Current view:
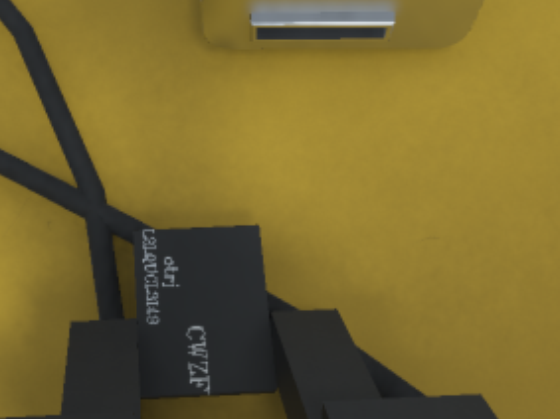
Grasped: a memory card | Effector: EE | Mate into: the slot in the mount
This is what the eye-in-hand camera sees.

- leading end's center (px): [195, 229]
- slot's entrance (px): [320, 33]
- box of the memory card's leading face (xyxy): [132, 224, 259, 234]
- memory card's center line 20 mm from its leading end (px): [203, 330]
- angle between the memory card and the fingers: 43°
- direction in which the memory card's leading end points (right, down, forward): [-0.05, -0.93, 0.36]
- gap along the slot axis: 43 mm
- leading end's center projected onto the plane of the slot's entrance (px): [206, 39]

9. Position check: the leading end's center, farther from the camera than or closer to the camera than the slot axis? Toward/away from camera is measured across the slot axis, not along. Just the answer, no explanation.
farther

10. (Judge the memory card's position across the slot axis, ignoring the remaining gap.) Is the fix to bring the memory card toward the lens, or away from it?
Toward the lens, 2 mm.

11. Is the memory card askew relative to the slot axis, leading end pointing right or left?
left

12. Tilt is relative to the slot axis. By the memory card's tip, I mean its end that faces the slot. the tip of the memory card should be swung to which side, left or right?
right

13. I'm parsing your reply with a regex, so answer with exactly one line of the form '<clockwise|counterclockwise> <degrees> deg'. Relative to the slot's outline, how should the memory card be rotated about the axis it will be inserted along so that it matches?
counterclockwise 6 deg
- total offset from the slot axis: 23 mm
